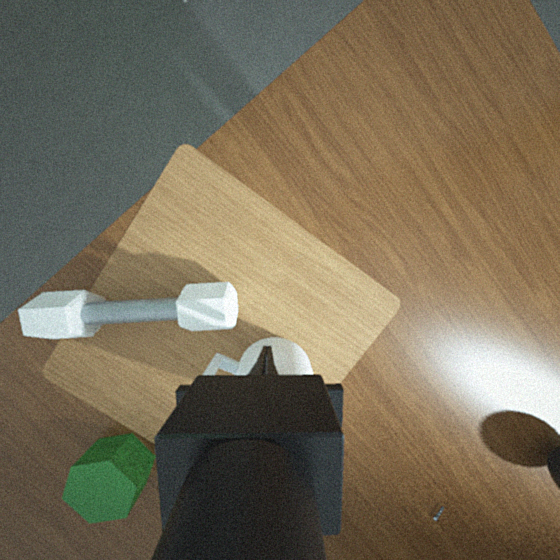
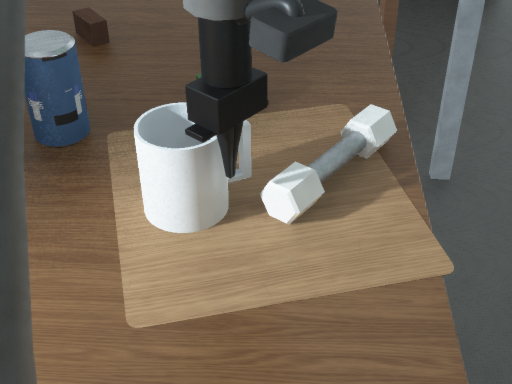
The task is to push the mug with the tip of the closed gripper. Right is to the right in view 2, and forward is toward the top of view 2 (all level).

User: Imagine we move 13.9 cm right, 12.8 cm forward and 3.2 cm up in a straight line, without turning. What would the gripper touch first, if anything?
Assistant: Nothing
